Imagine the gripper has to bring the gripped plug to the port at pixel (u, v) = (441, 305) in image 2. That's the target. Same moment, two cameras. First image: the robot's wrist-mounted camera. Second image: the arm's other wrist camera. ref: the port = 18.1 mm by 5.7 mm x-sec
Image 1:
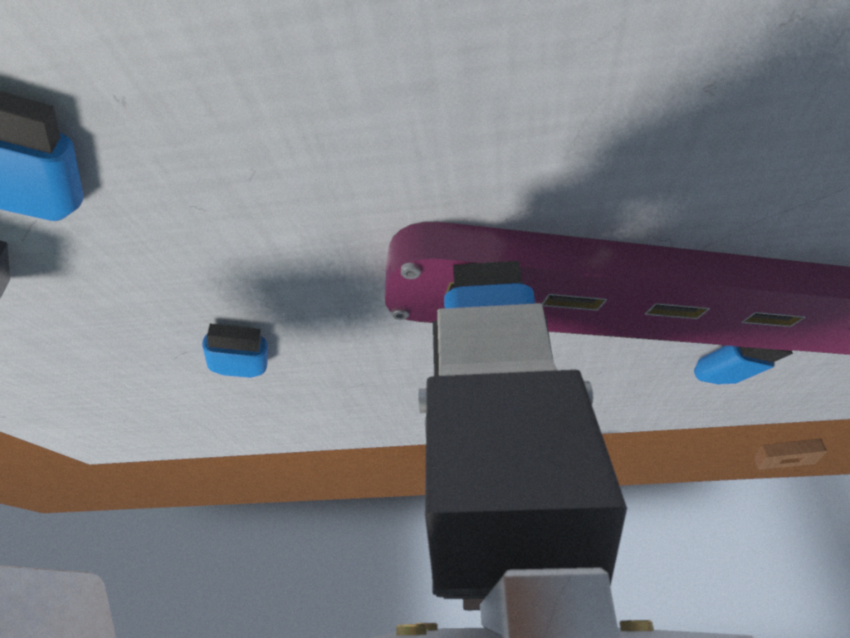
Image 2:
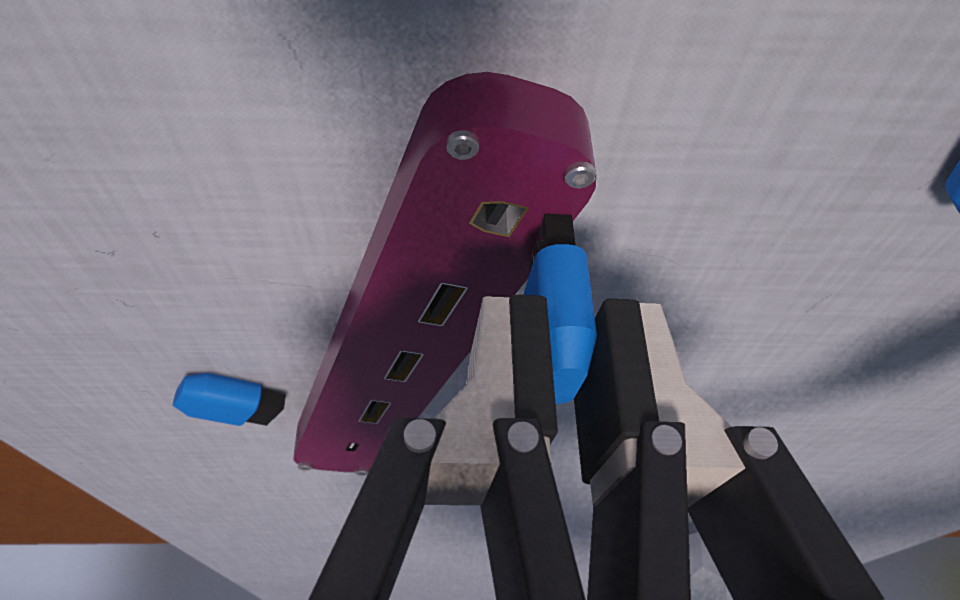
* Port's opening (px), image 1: (573, 302)
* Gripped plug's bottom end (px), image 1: (485, 268)
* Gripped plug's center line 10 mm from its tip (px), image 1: (488, 298)
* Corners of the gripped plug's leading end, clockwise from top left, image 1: (452, 263), (519, 260), (517, 272), (453, 275)
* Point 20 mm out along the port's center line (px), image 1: (585, 361)
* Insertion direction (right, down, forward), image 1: [-0.02, -0.86, 0.52]
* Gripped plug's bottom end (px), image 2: (549, 240)
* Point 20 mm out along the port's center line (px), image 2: (441, 382)
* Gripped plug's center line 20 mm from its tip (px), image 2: (556, 325)
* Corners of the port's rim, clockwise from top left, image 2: (442, 283), (465, 288), (441, 325), (419, 321)
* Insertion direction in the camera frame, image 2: [-0.02, -0.86, 0.52]
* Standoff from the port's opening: 0.2 mm
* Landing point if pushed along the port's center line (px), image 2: (549, 240)
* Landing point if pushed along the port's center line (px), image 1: (485, 267)
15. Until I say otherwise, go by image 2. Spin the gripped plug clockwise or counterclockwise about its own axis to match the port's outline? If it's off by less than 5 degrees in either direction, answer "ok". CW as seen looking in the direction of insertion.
Clockwise
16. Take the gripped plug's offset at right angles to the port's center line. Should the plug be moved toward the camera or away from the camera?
away from the camera
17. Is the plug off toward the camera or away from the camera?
toward the camera
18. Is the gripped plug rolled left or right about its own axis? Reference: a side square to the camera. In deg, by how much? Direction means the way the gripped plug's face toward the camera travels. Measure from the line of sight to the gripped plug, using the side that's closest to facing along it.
15 degrees right
